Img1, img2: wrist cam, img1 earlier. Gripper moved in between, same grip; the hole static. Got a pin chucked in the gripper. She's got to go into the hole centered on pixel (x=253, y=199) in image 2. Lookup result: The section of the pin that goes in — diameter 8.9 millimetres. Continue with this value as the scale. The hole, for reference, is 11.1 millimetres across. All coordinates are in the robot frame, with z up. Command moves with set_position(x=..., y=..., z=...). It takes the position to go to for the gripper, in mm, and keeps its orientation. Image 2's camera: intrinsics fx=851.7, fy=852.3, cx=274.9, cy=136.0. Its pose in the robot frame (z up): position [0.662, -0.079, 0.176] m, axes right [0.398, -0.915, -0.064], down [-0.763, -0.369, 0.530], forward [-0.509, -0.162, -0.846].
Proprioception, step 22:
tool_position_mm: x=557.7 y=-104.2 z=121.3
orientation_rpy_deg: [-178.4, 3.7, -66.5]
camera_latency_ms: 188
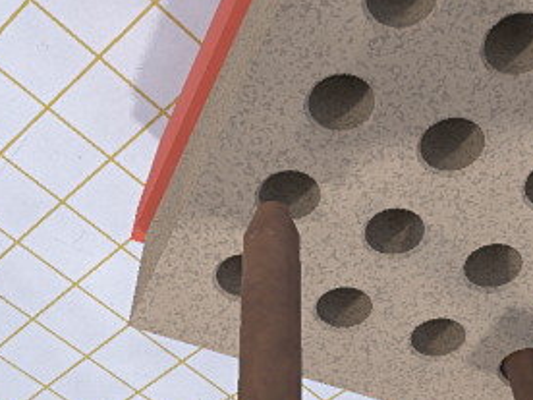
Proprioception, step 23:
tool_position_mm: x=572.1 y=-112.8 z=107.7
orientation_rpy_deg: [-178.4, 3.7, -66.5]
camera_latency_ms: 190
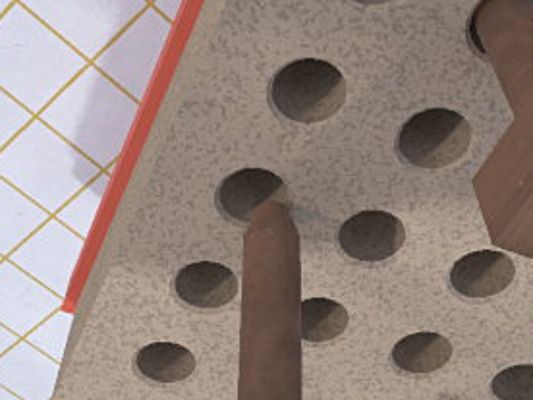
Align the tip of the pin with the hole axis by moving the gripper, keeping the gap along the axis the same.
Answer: set_position(x=572.2, y=-109.6, z=107.9)

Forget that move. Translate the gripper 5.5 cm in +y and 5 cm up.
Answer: set_position(x=572.1, y=-57.8, z=157.7)
